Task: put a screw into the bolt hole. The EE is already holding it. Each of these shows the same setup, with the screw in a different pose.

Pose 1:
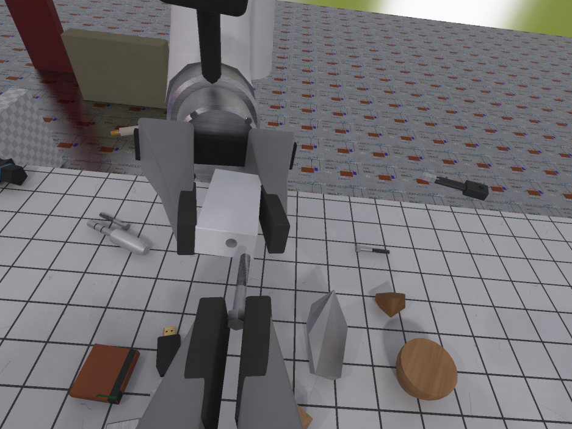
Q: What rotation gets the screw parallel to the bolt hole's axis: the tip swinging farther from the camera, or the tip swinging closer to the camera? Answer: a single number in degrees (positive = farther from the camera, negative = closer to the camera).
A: 2

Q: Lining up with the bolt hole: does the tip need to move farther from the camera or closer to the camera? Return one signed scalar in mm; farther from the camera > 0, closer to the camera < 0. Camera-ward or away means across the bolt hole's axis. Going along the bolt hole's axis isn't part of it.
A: 3

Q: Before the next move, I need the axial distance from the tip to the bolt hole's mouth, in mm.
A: 11 mm

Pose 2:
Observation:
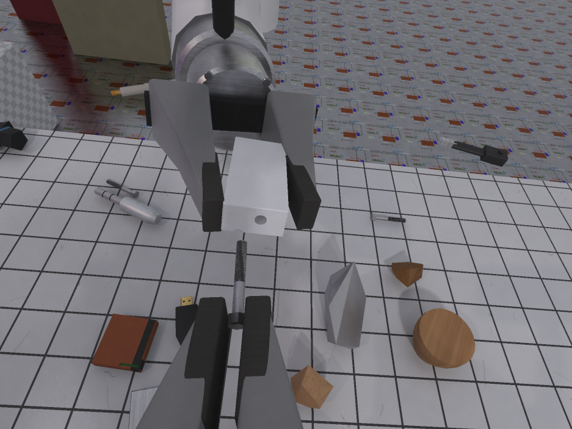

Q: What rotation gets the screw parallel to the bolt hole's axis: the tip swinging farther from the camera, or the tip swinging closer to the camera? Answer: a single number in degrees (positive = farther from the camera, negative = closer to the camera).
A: 14

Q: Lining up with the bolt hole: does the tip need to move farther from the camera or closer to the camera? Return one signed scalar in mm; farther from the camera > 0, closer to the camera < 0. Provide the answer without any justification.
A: -2

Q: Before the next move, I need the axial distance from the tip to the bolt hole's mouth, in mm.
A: 11 mm

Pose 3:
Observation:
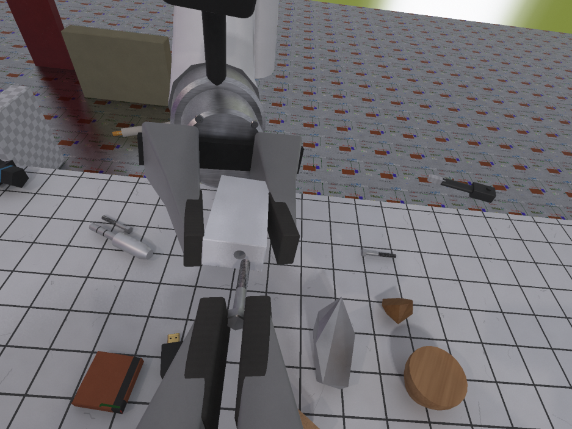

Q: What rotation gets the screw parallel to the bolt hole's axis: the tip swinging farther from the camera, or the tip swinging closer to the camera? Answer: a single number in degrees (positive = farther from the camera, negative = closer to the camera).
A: -5

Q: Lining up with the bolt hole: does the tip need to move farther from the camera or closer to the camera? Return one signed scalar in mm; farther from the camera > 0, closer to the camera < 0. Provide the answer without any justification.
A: 1

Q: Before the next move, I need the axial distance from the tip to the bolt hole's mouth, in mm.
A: 5 mm

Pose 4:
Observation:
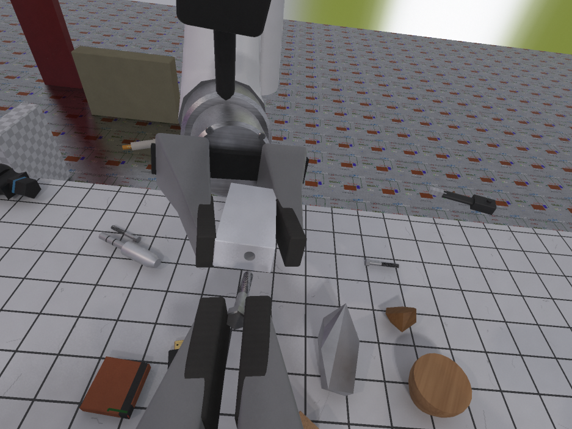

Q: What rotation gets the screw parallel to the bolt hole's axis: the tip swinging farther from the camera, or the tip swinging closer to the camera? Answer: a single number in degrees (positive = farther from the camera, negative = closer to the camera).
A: -14

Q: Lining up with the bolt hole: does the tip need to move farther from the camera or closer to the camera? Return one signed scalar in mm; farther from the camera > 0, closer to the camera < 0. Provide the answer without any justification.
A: -1

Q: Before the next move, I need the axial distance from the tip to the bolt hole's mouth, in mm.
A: 11 mm

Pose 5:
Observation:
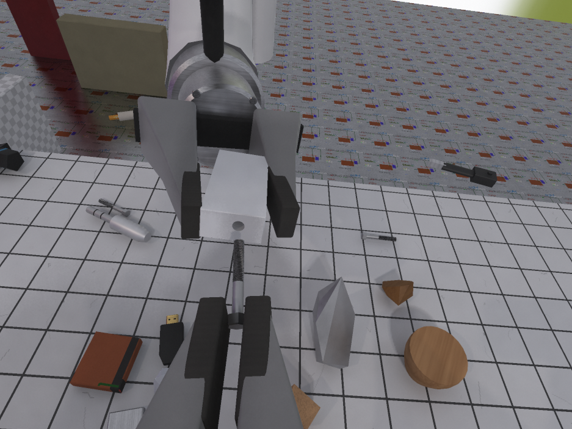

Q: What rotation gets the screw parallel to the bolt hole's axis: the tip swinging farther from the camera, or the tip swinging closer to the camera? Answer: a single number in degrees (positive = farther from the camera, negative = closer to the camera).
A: 20

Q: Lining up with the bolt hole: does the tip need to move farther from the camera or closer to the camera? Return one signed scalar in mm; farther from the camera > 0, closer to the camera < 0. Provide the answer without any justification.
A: 1

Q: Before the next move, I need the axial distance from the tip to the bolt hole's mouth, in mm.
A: 11 mm

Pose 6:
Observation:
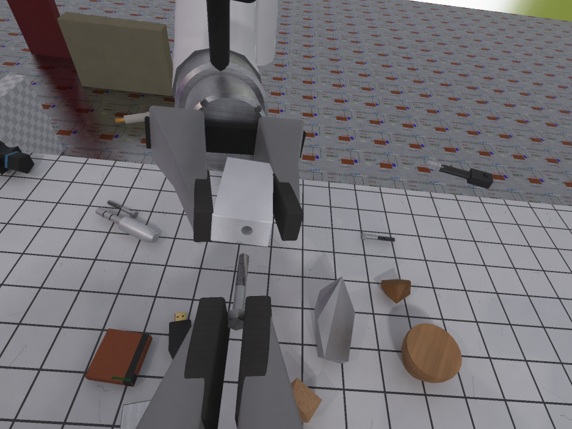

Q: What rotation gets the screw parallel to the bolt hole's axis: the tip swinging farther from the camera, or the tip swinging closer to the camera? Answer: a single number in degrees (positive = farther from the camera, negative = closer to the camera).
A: 0

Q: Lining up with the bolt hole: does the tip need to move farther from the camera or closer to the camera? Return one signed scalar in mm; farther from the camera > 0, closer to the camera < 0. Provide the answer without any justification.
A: 0

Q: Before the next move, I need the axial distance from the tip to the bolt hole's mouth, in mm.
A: 17 mm

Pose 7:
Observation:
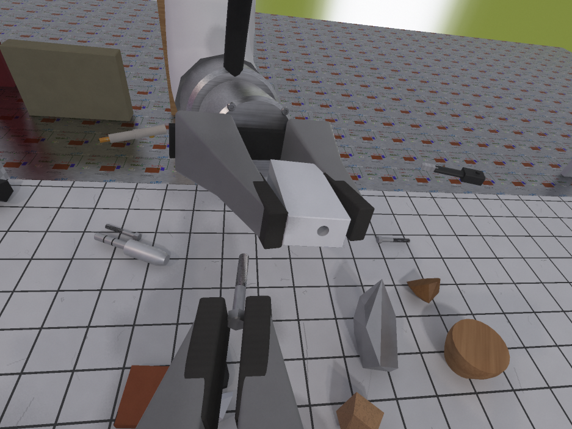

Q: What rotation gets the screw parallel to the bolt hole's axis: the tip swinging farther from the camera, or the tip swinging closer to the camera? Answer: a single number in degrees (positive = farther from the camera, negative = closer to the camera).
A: 2

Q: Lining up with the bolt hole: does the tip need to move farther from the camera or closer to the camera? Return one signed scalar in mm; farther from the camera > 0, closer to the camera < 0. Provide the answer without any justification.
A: -1

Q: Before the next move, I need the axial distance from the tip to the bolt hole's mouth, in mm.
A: 1 mm

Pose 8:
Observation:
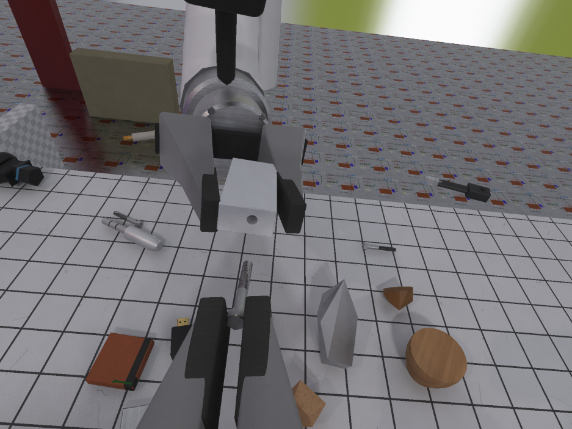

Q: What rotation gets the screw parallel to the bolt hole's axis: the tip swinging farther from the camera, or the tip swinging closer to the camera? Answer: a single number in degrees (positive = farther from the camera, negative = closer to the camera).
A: -3

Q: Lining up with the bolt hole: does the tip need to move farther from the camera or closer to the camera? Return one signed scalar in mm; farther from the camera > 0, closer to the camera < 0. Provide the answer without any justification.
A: -6

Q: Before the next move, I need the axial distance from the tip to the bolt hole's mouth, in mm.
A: 23 mm
